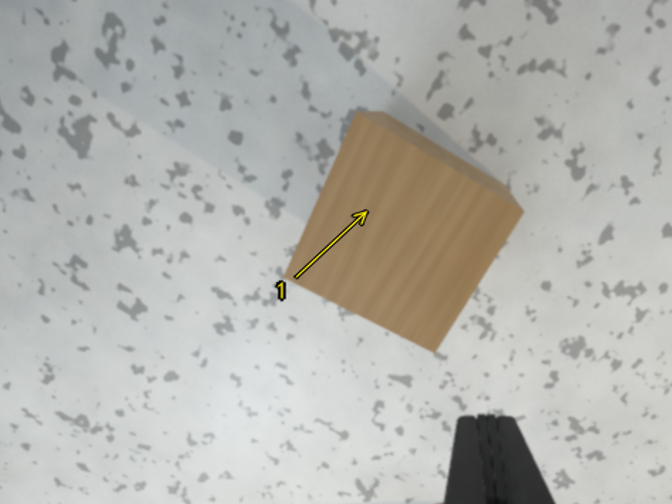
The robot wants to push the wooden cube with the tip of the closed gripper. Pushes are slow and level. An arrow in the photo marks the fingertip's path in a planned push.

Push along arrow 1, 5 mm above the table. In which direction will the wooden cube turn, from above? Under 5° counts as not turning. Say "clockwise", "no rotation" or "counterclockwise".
clockwise
